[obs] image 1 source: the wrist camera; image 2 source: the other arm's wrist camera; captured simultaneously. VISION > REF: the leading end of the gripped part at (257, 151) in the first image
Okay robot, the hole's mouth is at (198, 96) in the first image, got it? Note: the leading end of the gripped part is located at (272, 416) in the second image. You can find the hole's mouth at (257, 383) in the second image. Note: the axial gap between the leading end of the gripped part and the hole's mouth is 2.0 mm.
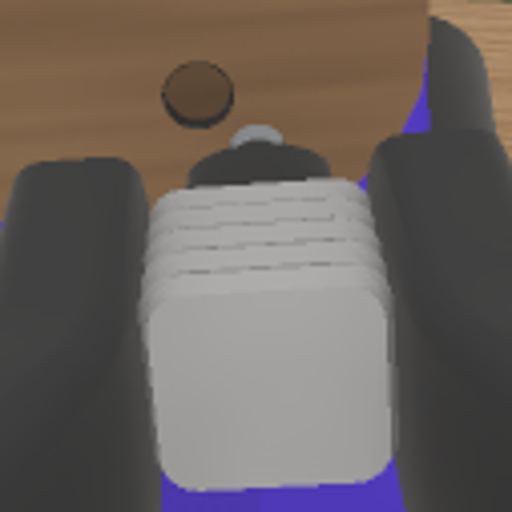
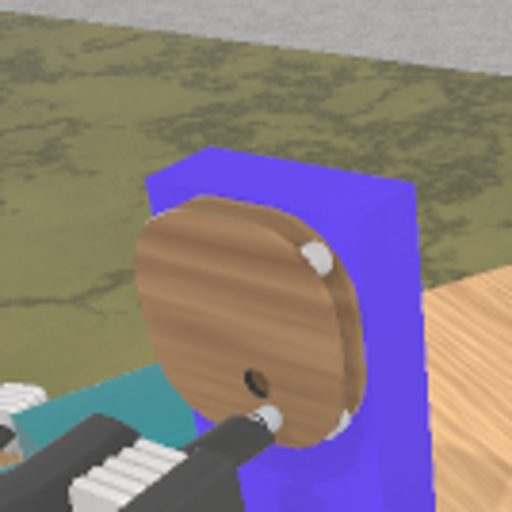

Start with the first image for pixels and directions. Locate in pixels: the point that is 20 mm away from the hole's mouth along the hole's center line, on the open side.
(196, 210)
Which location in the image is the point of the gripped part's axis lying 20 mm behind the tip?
(263, 263)
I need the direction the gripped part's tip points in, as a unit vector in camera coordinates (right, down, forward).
[0.06, -0.36, 0.93]
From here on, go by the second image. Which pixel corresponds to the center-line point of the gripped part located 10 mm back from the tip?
(229, 444)
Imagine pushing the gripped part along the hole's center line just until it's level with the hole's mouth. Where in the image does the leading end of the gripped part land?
(280, 410)
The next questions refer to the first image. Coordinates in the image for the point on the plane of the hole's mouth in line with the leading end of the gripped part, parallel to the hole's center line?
(256, 140)
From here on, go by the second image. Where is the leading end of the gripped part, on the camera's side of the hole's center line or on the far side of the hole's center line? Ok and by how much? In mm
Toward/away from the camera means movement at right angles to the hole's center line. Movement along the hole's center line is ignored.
0.6 mm to the camera's side
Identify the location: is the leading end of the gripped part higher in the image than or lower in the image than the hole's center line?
Lower
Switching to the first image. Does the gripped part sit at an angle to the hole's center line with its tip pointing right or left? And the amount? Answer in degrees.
1° right
